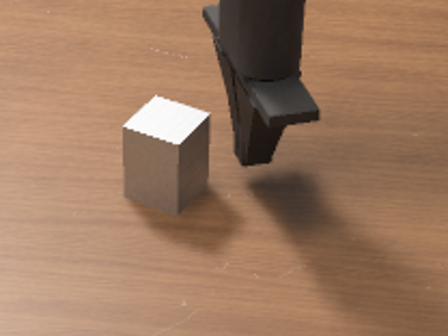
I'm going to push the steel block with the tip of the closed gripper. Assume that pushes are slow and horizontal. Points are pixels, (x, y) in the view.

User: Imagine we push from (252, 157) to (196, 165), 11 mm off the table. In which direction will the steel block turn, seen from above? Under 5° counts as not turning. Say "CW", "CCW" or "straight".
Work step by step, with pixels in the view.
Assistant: In the view, it goes mostly left.
The center of mass is at (166, 155). Projected to the push's height, it's at (166, 170).
The push's line passes through the center of mass.
Pushing left, through the center of mass, slides it with almost no turn.
Answer: straight
